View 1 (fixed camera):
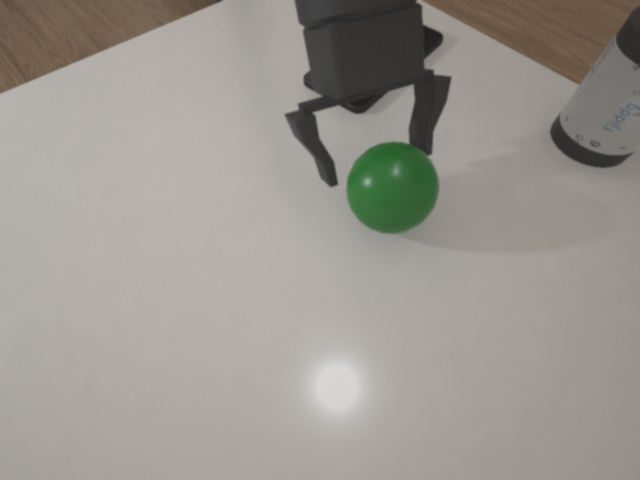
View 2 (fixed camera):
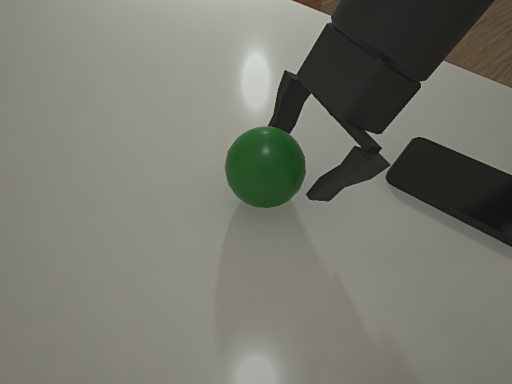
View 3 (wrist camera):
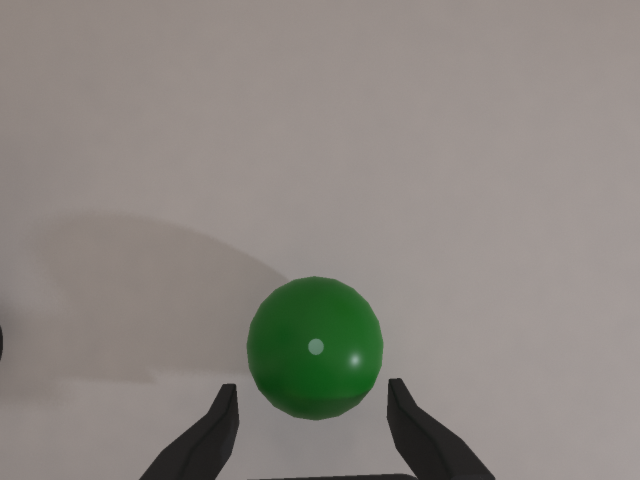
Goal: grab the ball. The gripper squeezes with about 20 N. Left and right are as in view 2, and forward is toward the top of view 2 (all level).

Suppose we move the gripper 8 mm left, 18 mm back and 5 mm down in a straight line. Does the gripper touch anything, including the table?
Yes
